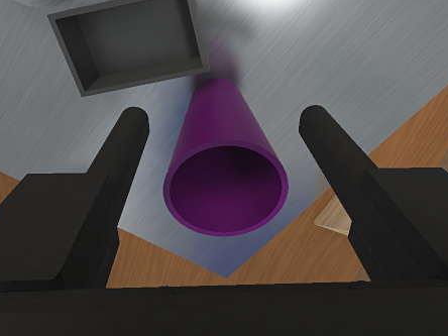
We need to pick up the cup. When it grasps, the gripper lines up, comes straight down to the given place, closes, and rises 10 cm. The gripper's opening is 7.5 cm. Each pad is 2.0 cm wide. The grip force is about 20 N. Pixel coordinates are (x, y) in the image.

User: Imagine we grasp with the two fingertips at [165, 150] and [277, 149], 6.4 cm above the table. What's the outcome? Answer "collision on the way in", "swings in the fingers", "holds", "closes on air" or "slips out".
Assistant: holds
